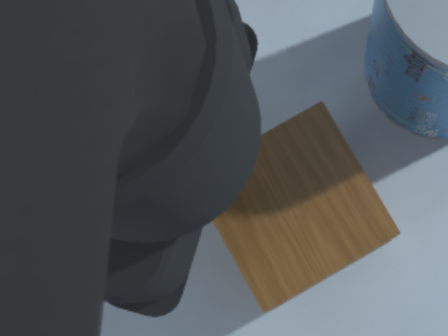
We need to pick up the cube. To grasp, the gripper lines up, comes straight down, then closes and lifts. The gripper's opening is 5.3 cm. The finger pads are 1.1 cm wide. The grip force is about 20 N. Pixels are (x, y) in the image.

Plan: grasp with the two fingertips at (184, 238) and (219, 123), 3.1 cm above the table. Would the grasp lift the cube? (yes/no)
no
